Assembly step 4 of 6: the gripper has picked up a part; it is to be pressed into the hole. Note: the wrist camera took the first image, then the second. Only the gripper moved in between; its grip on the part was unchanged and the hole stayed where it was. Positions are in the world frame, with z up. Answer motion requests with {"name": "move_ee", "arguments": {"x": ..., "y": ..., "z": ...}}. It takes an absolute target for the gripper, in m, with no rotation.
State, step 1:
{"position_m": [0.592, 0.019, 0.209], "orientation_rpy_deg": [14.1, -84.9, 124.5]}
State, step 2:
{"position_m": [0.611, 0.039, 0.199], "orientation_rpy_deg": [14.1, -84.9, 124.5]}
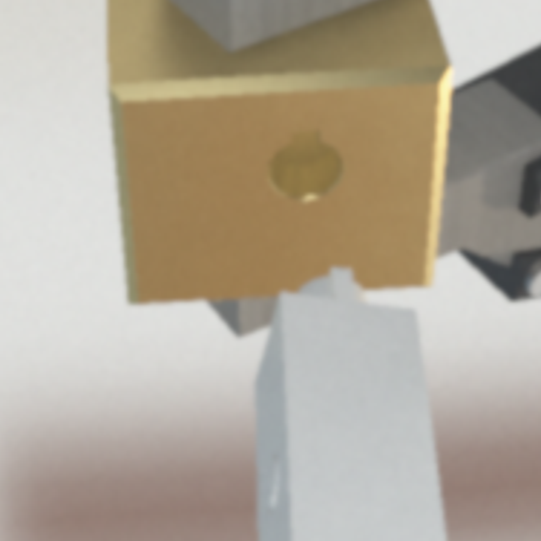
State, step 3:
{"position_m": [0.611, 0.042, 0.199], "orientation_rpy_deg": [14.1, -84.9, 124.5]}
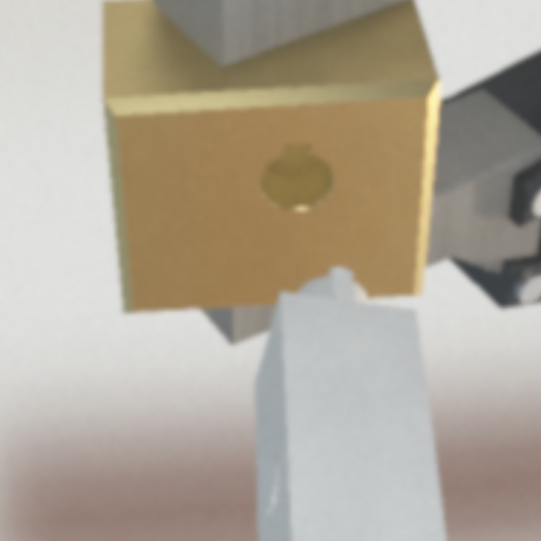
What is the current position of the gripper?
[0.611, 0.042, 0.199]

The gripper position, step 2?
[0.611, 0.039, 0.199]
